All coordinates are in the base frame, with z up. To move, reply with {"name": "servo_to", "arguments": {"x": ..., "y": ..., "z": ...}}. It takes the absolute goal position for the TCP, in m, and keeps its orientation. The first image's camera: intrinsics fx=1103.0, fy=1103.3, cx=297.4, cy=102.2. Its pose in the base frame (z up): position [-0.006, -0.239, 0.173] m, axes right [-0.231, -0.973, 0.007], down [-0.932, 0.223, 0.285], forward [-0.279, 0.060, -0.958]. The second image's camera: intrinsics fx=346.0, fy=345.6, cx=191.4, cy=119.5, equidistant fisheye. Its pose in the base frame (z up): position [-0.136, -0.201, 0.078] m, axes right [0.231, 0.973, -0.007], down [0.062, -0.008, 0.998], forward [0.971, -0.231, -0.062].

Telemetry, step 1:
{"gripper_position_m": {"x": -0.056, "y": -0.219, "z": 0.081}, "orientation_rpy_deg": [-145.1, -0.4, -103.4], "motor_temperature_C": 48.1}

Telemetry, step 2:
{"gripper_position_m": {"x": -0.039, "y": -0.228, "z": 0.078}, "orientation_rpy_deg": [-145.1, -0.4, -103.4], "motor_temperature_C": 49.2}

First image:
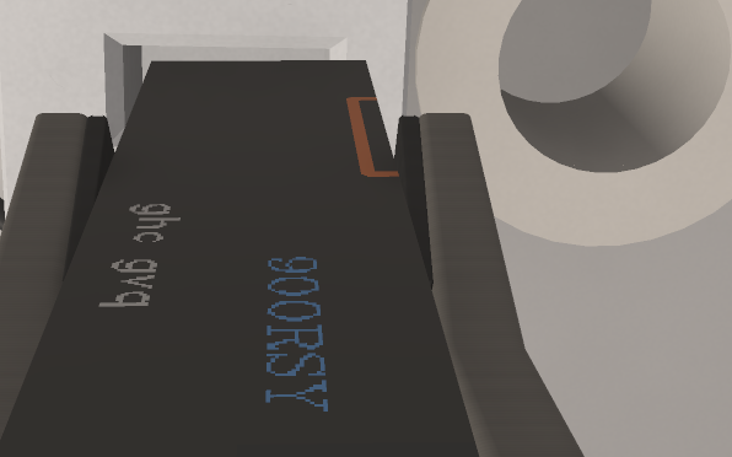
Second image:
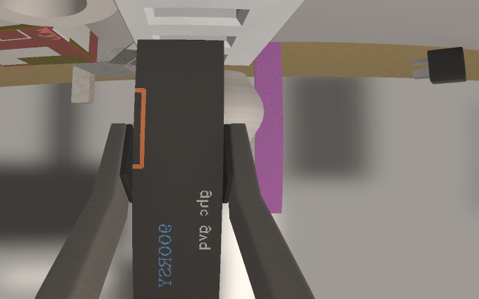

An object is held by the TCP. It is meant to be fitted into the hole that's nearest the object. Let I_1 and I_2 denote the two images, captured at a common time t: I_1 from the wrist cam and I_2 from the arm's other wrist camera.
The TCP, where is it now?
{"x": -0.039, "y": -0.228, "z": 0.078}

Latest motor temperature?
49.2 C

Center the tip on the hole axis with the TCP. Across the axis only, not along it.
{"name": "servo_to", "arguments": {"x": -0.039, "y": -0.223, "z": 0.078}}

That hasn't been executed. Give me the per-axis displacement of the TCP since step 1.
{"x": 0.017, "y": -0.009, "z": -0.003}
